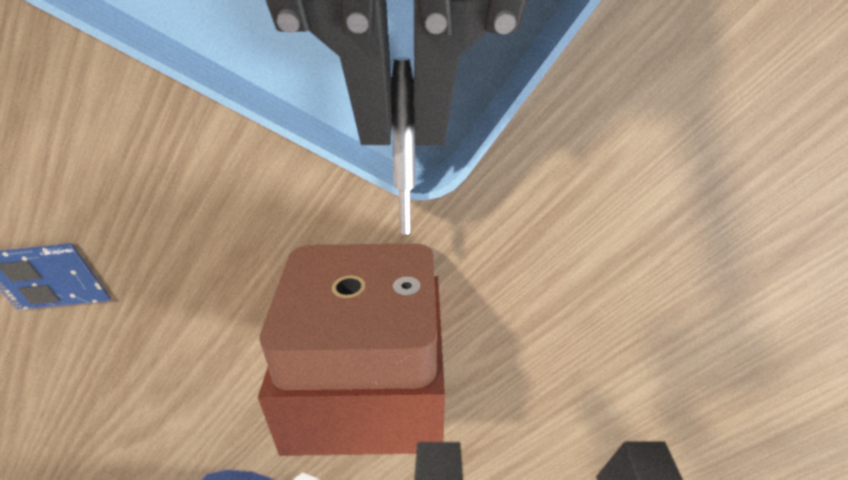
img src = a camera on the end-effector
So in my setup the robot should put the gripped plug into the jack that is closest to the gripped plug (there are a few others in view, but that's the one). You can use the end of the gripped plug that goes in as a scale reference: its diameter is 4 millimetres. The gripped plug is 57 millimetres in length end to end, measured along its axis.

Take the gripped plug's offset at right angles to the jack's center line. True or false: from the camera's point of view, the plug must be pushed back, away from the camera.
False

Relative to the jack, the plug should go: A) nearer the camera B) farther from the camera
A

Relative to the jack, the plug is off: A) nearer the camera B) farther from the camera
B

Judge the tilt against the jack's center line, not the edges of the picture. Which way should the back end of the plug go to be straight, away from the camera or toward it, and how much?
Toward the camera, 5 degrees.

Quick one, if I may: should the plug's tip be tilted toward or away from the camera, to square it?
Away

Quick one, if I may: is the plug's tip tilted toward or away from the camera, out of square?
Toward
